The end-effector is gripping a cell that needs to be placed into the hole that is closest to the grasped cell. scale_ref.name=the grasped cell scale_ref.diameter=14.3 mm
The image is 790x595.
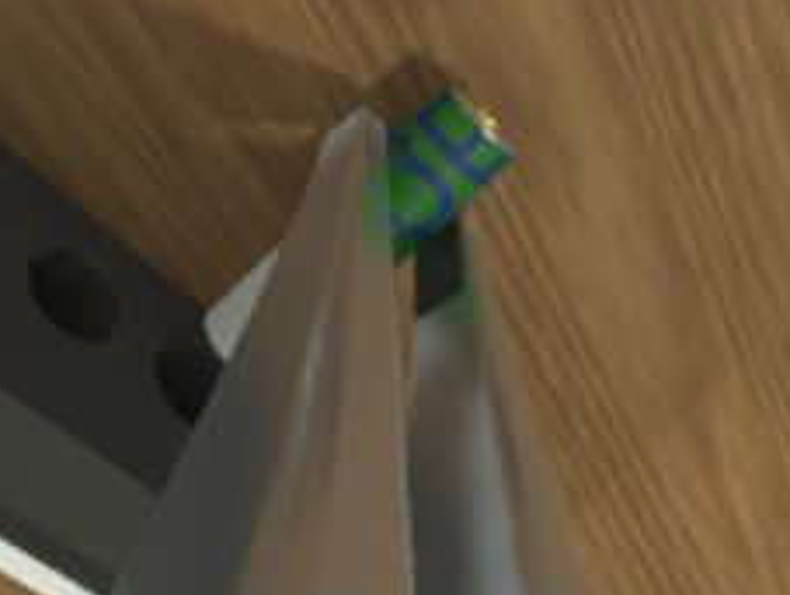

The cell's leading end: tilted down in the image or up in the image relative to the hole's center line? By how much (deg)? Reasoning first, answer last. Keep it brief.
Leading end at (241, 347)
50 mm back along its center line: (483, 120)
If it were straight, that would be at (505, 158)
The difference has a component of 45.0 px up in the image
At about 7.23 px/mm, that's 45.0 / 7.23 = 6.2 mm
Its tail end leans asin(6.2 / 50) = 7° that way, so its leading end points down in the image
So: 7° down

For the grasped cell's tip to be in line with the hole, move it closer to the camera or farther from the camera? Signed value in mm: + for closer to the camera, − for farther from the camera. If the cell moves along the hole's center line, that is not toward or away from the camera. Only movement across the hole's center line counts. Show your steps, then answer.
Leading end at (241, 347), hole at (197, 383)
Gap along the axis ≈ 9.0 mm
Pushed straight in, it lands at (199, 377)
Its miss has a component of 4.9 px farther from the camera
Scale that way ≈ 4.02 px/mm
Offset = 4.9 / 4.02 = 1.2 mm
So: 1.2

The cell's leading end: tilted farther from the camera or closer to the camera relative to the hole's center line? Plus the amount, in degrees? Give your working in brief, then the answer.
If it were straight, the cell would be seen about 58° from end-on
It's seen about 64° from end-on
Its tail end leans 64 - 58 = 6° farther from the camera, so its leading end points closer to the camera
So: 6° closer
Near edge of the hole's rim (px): (170, 403)
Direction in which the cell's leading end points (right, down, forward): [-0.72, 0.67, 0.17]
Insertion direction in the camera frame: [-0.78, 0.56, 0.28]
